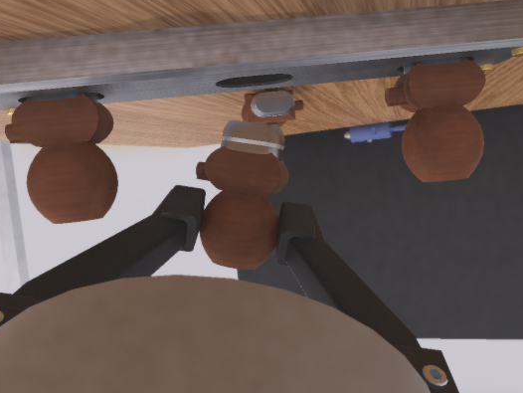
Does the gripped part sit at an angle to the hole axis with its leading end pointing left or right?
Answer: right
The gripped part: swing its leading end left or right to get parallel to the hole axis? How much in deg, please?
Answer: left, 15 degrees
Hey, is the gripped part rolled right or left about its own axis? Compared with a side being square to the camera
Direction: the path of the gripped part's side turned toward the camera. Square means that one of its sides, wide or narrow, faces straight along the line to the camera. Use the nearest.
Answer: left
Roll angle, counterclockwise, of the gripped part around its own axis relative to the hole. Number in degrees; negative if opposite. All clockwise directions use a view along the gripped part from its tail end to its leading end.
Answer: 15
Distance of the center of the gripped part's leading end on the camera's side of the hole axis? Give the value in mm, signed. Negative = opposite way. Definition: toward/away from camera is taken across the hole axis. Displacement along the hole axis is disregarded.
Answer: -2.8
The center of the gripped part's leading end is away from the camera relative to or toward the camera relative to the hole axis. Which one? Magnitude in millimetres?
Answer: away, 2.8 mm
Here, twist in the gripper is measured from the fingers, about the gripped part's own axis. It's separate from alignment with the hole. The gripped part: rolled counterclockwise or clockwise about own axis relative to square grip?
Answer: counterclockwise
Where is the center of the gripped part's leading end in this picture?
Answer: (255, 124)
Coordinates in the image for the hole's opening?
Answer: (254, 81)
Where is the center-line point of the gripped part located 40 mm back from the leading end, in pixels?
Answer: (236, 247)
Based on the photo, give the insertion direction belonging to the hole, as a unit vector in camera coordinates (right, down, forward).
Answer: [-0.11, -0.99, -0.05]
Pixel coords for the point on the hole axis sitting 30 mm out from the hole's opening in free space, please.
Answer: (264, 176)
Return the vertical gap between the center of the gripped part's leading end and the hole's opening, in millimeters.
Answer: 13.3 mm
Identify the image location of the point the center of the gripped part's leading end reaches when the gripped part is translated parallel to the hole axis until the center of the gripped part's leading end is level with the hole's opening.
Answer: (250, 83)
